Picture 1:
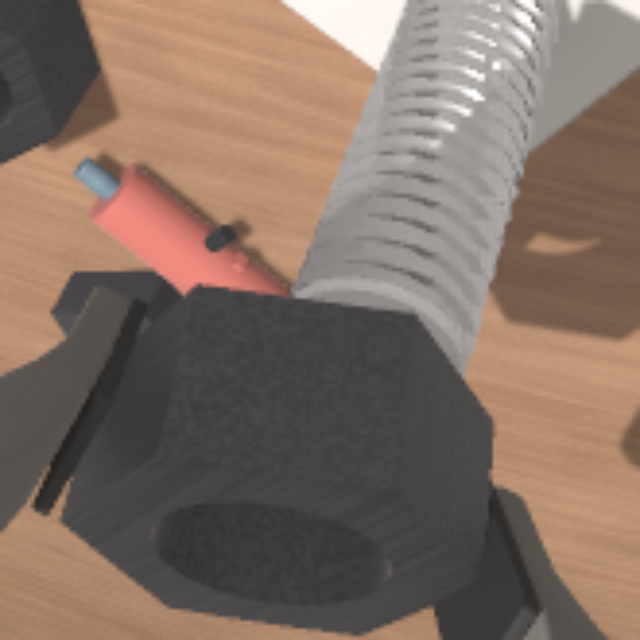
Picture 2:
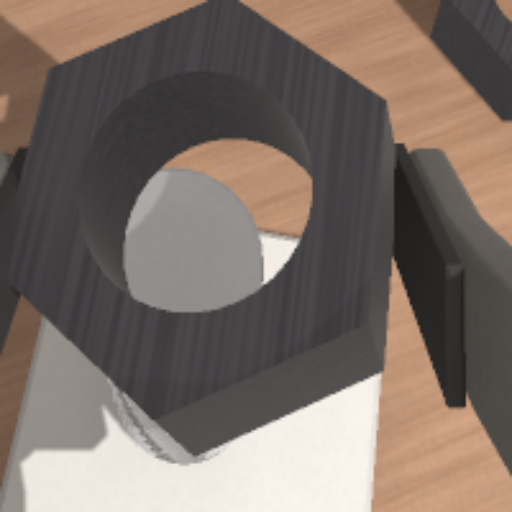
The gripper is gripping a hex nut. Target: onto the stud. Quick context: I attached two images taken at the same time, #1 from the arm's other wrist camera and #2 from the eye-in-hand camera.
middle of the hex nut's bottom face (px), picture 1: (297, 394)
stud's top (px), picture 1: (371, 350)
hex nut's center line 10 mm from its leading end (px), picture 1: (281, 487)
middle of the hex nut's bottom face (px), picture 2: (227, 243)
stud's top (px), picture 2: (172, 256)
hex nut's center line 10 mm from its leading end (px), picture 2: (208, 210)
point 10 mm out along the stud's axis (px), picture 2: (169, 225)
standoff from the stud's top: 10.0 mm
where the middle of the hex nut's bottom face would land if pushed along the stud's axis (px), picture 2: (226, 274)
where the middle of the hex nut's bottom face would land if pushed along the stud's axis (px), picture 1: (327, 315)
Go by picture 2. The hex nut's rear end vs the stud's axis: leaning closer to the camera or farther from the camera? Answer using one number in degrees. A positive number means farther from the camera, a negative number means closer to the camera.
0
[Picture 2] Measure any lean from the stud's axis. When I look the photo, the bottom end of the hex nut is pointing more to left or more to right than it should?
right
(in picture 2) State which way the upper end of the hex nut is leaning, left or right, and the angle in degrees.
Left, 10 degrees
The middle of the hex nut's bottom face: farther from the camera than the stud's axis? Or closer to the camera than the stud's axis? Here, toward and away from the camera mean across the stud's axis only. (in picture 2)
closer
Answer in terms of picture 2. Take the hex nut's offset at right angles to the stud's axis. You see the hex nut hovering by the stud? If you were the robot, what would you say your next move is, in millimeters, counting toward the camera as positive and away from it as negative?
-2.0 mm
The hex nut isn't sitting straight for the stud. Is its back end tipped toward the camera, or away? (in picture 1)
Away
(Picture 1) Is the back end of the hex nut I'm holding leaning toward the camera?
No.
